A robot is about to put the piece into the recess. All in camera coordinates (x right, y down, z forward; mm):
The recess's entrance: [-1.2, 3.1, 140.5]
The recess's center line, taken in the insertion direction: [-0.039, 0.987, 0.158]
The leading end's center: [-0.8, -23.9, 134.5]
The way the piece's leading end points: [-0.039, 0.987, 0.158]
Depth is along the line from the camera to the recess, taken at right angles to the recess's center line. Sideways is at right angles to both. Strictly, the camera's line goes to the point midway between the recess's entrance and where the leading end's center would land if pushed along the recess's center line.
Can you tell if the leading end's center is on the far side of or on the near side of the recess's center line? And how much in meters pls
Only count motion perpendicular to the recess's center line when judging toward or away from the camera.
0.002 m to the near side
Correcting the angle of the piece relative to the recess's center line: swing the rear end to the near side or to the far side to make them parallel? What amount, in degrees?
0°
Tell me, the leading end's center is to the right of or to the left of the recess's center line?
Left
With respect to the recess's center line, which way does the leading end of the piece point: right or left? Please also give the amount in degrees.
0°
